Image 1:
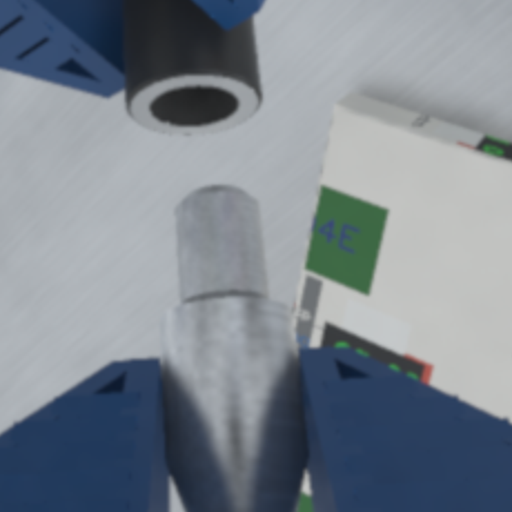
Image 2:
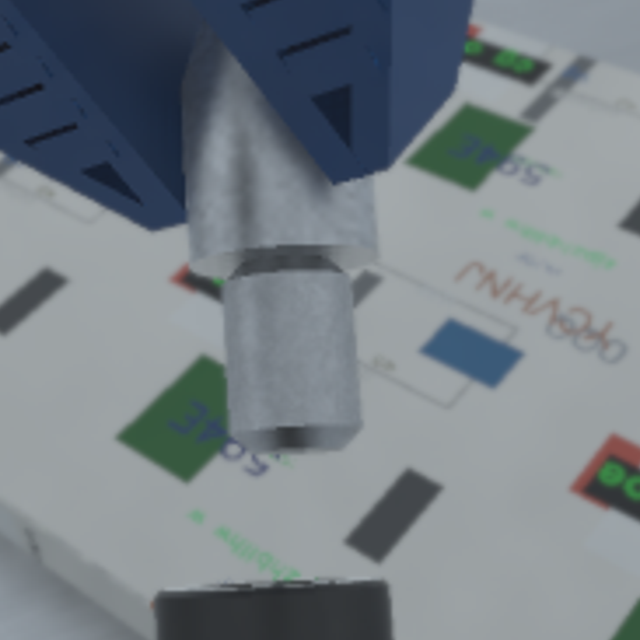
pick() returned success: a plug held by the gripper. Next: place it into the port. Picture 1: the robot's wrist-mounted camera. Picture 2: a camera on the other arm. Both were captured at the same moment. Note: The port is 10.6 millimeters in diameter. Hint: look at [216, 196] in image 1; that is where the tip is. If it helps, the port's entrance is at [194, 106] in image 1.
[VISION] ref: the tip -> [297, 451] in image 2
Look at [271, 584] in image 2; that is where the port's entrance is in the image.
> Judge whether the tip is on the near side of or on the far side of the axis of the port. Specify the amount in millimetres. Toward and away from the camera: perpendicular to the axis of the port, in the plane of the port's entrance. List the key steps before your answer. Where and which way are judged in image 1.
Image 1: tip at [216, 196], port at [194, 106]
Image 2: tip at [297, 451], port at [271, 584]
Let g be the gap along the axis, d the offset away from image 1's camera, and s the offset to the right in image 1
s ≈ 1.8 mm
In image 1 it looks 10.6 mm out along the axis: 0.89 g + 0.46 d = 10.6
In image 2 it looks 2.6 mm across the axis (right is positive): 0.68 d - 0.73 s = 2.6
Solving: g = 8.9 mm, d = 5.8 mm
Final answer: 5.8 mm to the far side
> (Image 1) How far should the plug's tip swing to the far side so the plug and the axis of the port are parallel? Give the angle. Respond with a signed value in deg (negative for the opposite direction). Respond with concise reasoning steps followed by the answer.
If it were straight, the plug would be seen about 68° from end-on
It's seen about 68° from end-on
Its rear end leans 68 - 68 = 0°
Final answer: 0
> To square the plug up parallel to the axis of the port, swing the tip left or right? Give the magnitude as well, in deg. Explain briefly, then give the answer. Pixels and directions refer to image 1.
Tip at [216, 196]
30 mm back along its center line: [238, 478]
If it were straight, that would be at [238, 478]
The difference has a component of 0.0 px right
At about 10.01 px/mm, that's 0.0 / 10.01 = 0.0 mm
Its rear end leans asin(0.0 / 30) = 0° that way
Final answer: 0°
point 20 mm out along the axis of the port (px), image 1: [205, 274]
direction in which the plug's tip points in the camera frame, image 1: [-0.04, -0.84, 0.54]
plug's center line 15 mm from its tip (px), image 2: [283, 250]
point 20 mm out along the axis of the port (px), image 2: [252, 293]
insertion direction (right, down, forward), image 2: [0.05, 0.96, -0.29]
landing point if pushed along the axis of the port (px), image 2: [306, 580]
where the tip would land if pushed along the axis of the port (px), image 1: [210, 126]
